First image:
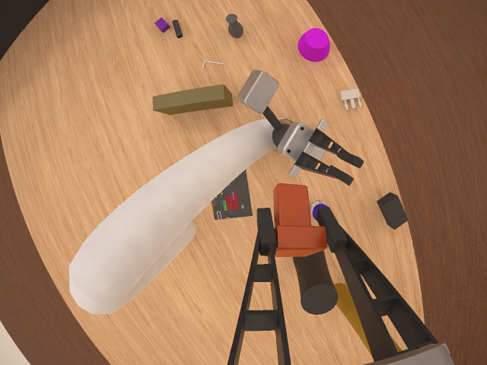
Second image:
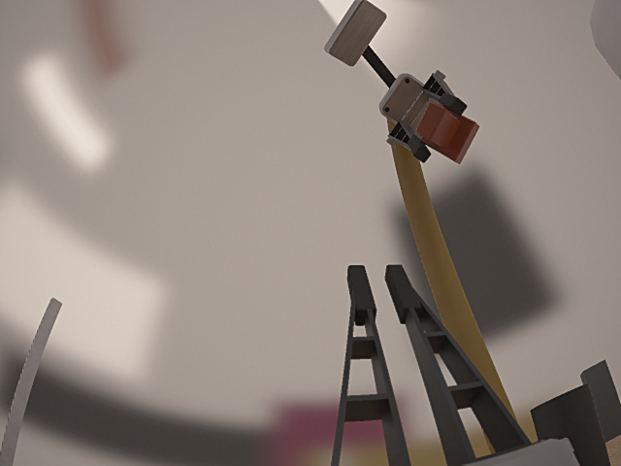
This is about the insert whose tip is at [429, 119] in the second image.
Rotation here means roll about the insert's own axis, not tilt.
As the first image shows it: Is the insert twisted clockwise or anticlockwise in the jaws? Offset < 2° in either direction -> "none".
Clockwise
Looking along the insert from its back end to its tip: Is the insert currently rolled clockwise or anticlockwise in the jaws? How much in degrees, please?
10° clockwise
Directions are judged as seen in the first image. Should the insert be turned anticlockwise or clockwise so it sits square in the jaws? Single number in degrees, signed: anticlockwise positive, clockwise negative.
+10
